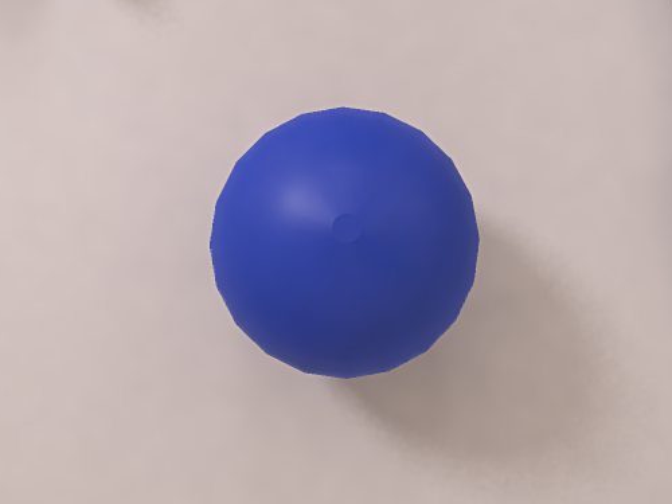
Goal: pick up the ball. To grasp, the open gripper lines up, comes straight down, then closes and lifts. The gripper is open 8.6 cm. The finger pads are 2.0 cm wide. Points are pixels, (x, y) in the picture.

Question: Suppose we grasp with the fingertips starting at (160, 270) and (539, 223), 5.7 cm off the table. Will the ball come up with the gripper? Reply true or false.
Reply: false
